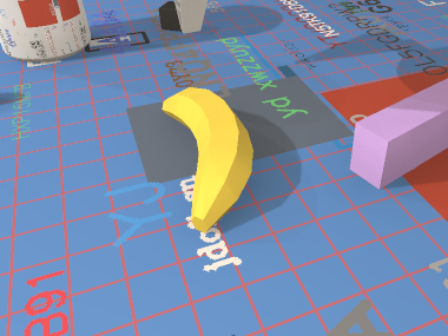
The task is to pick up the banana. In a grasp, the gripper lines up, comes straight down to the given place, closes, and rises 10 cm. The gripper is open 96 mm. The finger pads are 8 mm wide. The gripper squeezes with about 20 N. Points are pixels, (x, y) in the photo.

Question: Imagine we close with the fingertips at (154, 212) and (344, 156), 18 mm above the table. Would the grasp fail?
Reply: Yes.
